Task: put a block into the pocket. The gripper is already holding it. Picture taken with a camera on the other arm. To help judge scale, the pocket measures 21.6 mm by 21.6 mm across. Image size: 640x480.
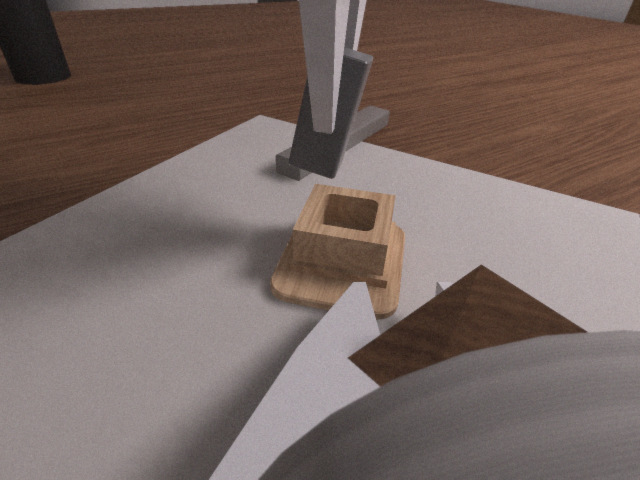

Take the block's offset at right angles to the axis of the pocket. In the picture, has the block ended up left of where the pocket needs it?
Yes

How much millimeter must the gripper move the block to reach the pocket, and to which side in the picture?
13.2 mm to the right

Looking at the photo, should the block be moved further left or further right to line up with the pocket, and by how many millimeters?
Further right, 13.2 mm

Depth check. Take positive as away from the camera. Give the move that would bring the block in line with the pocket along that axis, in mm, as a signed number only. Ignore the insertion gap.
-12.0

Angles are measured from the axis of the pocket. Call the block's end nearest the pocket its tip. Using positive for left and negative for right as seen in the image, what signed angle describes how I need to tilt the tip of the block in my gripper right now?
-12.1°

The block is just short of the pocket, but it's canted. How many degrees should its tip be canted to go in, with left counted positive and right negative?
-12.1°

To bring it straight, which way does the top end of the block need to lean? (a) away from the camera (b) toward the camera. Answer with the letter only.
b
